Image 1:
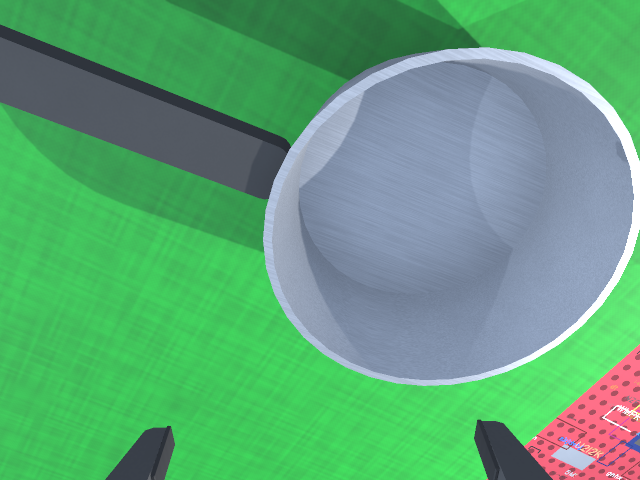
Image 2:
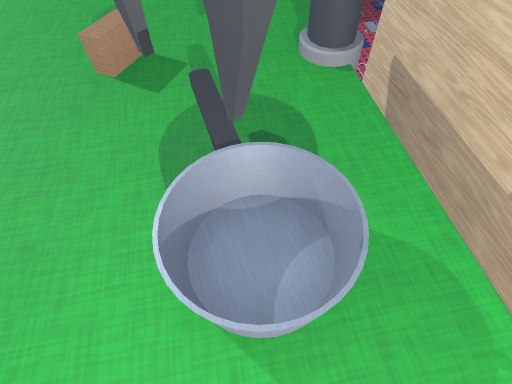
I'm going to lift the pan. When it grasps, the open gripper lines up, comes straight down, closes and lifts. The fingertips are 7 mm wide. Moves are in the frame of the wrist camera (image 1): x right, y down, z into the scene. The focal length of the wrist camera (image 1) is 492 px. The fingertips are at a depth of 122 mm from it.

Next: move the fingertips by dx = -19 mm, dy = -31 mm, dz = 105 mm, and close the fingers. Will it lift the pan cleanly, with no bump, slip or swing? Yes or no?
No
